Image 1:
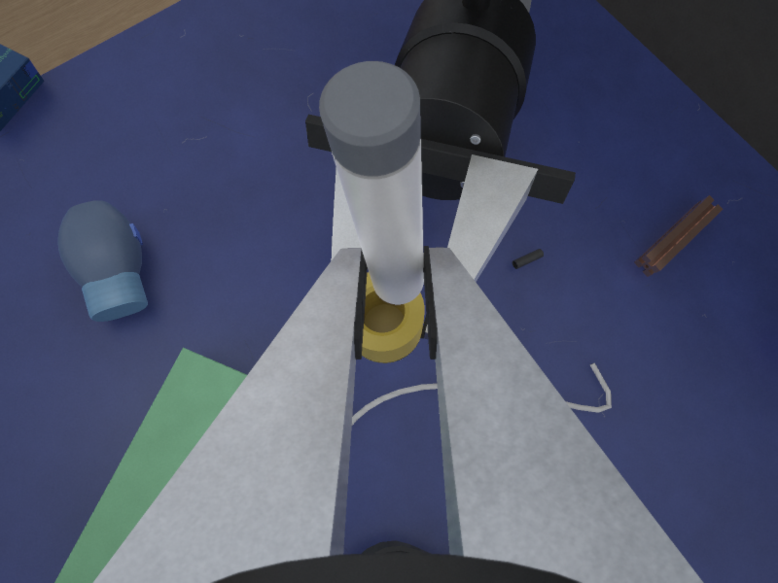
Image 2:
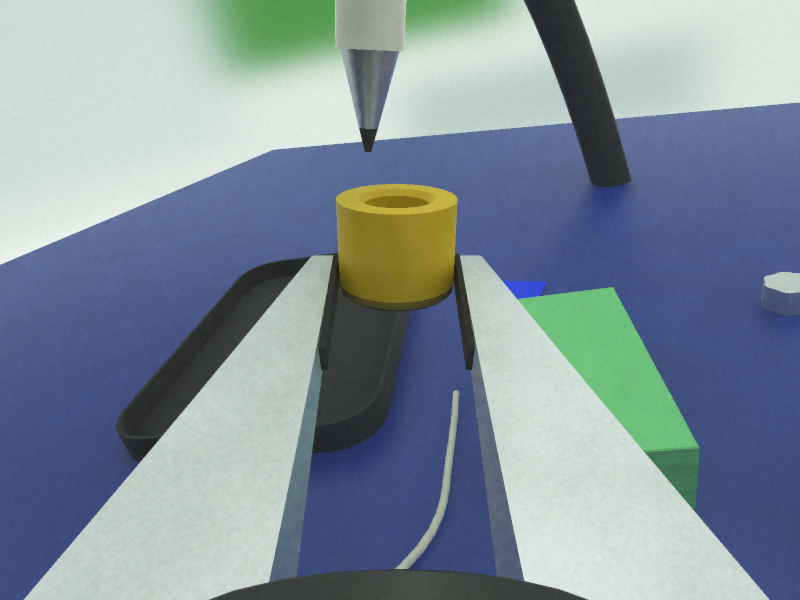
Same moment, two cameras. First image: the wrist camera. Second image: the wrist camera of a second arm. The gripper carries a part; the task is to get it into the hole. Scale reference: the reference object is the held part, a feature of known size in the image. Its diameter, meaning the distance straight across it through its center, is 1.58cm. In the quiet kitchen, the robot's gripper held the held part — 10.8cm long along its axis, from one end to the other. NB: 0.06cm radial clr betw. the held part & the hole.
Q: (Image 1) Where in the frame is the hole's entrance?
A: x=382, y=309
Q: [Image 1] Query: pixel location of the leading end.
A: x=401, y=301
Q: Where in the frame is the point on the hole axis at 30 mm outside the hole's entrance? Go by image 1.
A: x=378, y=283
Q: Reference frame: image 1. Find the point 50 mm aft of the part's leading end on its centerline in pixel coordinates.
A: x=392, y=245
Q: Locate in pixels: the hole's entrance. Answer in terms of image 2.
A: x=396, y=197
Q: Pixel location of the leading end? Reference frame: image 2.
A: x=368, y=151
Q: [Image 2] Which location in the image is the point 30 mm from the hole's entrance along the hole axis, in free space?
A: x=397, y=71
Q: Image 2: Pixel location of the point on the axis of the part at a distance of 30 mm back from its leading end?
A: x=370, y=14
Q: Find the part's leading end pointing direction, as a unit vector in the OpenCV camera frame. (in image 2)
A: [-0.04, 0.91, 0.41]
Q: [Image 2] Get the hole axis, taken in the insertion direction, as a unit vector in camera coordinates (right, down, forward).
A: [-0.01, 0.91, 0.42]
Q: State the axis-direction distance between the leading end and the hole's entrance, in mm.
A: 11.9 mm
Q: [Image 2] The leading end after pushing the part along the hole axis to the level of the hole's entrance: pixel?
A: x=368, y=199
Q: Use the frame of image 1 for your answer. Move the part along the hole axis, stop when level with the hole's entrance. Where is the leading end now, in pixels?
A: x=401, y=310
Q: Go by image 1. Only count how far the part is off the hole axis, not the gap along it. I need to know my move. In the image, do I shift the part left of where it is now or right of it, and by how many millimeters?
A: Left of it, 7.2 mm
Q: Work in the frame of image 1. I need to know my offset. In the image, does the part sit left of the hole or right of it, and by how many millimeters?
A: Right of it, 7.2 mm
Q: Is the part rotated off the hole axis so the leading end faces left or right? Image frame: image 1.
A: right
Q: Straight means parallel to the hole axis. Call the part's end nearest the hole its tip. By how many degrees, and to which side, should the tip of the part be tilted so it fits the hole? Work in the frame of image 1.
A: 2.2° to the left
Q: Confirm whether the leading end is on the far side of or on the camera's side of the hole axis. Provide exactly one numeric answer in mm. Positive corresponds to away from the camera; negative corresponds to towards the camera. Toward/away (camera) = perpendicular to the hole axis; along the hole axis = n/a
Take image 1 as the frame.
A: -1.1
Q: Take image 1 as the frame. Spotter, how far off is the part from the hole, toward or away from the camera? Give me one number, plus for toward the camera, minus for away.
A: +1.1 mm
